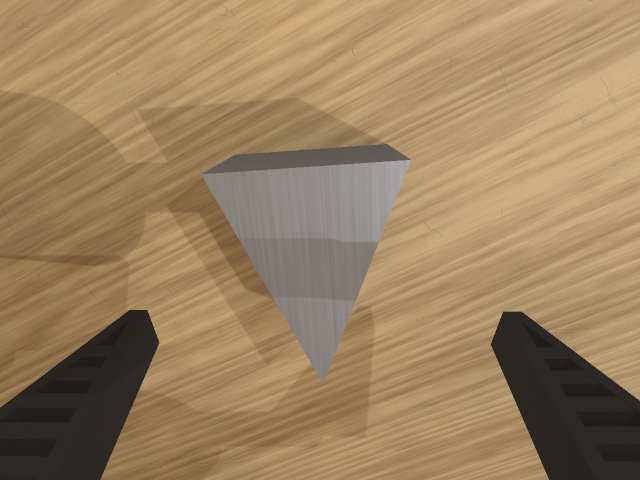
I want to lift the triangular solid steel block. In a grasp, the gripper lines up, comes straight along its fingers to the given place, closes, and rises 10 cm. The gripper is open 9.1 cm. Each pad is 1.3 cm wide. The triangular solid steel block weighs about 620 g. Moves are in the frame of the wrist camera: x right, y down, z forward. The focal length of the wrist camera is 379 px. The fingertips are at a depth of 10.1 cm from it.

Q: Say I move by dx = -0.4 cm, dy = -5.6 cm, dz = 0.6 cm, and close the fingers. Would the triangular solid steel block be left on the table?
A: Yes
